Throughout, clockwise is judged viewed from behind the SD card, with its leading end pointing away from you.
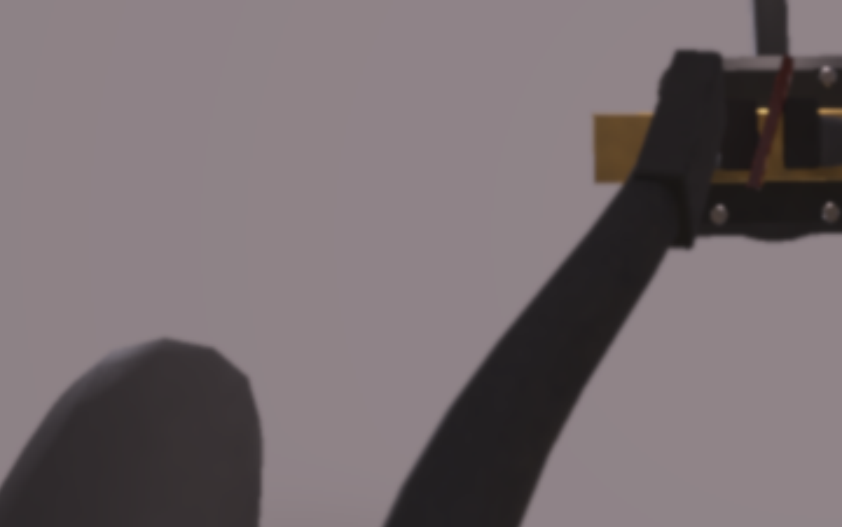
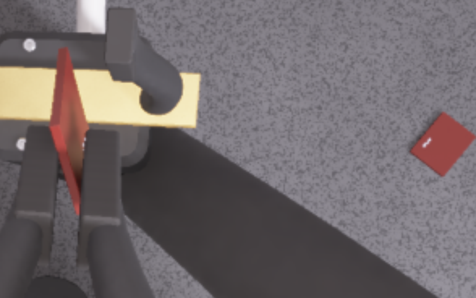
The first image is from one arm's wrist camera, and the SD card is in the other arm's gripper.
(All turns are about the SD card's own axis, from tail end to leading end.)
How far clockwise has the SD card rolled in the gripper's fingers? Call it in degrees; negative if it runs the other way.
-17

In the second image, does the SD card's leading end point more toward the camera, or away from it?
Away
